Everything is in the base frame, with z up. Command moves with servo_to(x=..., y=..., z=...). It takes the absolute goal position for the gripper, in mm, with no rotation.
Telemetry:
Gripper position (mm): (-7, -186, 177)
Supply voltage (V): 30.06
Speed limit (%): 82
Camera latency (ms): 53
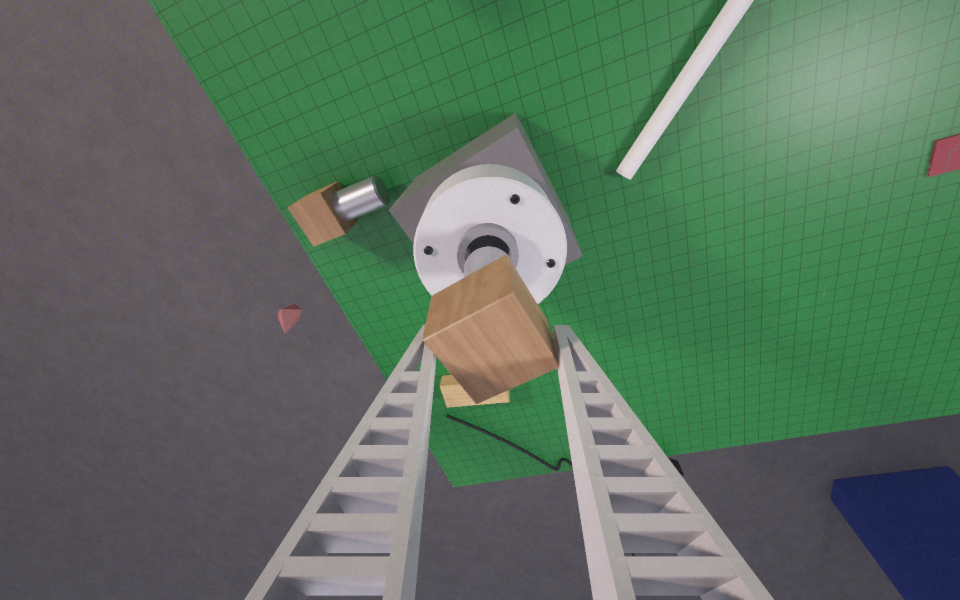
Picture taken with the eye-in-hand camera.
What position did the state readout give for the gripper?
(-7, -186, 177)
